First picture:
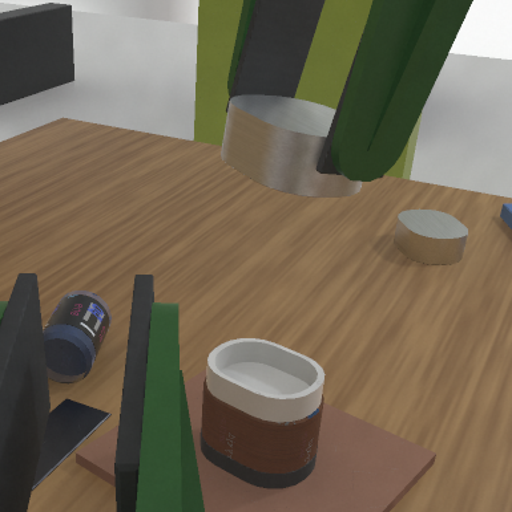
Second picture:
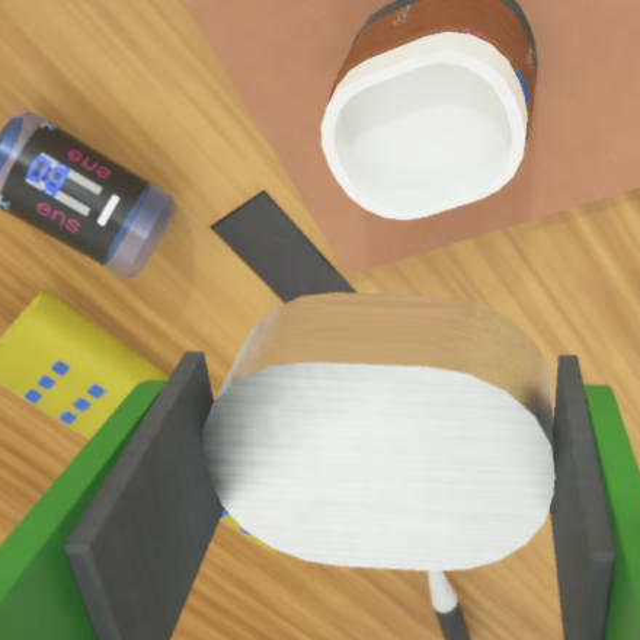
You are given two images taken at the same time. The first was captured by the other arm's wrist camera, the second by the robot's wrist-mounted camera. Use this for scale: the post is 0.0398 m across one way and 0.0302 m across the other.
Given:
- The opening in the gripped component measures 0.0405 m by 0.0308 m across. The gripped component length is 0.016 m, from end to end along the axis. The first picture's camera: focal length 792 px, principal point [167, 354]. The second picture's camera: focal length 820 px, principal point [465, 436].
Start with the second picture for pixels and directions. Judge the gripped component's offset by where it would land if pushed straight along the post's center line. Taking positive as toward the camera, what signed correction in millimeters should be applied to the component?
+1.1 mm
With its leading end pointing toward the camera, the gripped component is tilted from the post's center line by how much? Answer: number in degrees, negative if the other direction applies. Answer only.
-6.8
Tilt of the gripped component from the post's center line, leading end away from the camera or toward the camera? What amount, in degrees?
6.8° away
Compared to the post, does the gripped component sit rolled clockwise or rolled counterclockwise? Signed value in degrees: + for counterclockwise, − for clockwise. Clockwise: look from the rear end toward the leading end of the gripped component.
-21.6
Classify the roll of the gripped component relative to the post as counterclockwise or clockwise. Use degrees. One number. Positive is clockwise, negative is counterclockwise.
+21.6
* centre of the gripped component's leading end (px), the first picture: [289, 171]
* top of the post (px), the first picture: [265, 366]
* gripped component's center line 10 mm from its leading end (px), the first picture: [296, 136]
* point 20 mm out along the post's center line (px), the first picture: [270, 314]
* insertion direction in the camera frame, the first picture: [-0.02, 0.85, 0.53]
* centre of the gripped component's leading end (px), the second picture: [396, 399]
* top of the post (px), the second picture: [422, 142]
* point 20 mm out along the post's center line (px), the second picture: [406, 194]
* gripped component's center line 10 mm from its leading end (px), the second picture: [385, 446]
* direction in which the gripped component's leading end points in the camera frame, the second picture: [0.07, -0.63, 0.77]
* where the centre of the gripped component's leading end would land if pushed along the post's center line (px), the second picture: [451, 156]
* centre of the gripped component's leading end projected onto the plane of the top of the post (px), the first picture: [268, 377]
